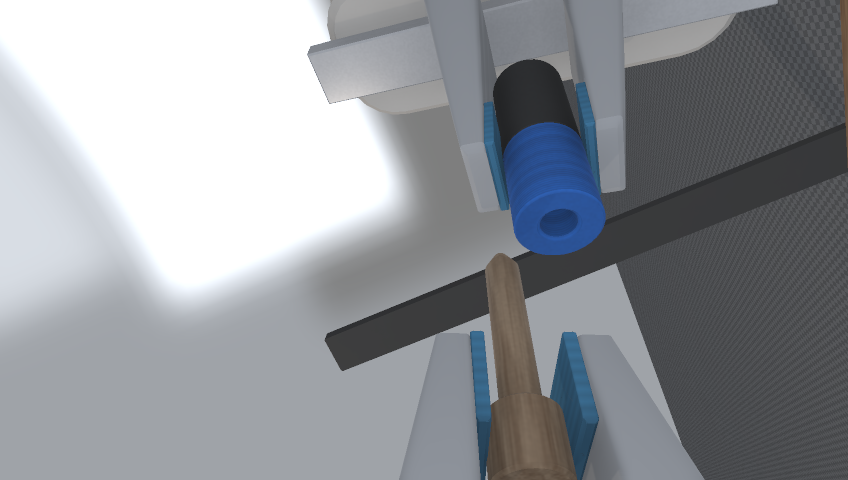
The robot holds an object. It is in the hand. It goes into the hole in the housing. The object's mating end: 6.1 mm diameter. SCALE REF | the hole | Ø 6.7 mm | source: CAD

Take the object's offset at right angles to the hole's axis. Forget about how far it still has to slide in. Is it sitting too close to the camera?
No

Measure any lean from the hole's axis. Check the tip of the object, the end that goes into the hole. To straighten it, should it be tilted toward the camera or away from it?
Toward the camera

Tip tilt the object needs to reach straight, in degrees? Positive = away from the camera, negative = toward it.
-8°

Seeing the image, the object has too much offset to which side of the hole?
The left

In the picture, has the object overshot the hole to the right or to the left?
It has overshot to the left.

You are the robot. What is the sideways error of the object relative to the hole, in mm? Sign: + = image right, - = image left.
-11.4 mm
